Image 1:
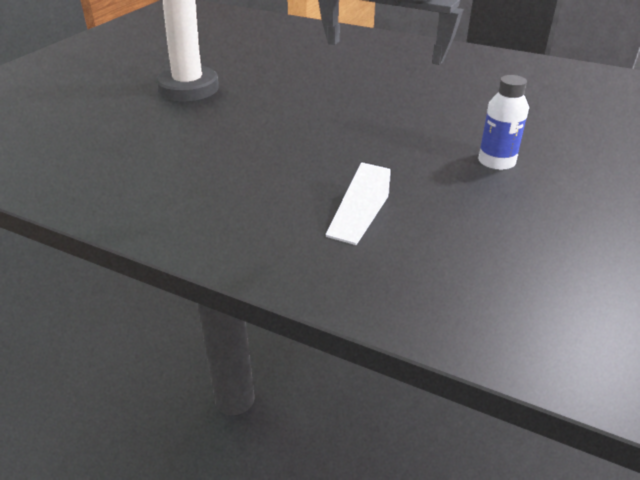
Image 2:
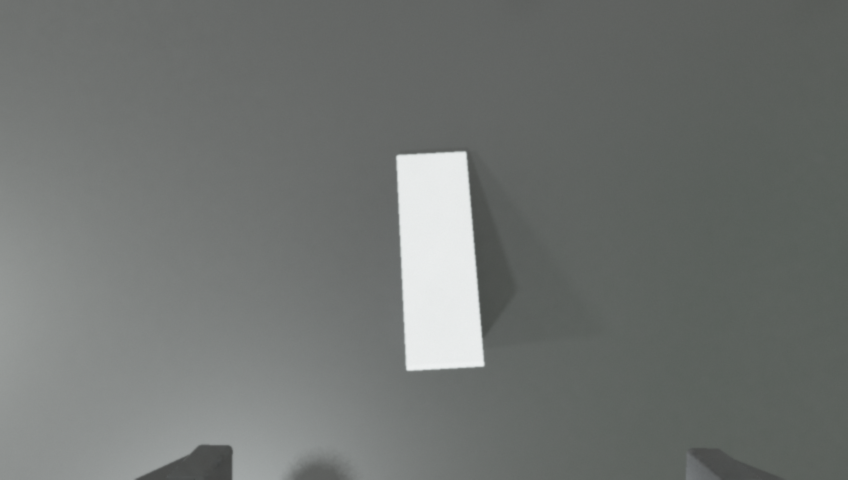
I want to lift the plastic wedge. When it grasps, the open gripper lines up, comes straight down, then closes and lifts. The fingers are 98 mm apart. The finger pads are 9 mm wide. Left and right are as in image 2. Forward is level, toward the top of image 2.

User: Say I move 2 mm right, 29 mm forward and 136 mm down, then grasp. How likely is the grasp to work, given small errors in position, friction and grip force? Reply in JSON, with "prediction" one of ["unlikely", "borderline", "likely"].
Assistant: {"prediction": "borderline"}
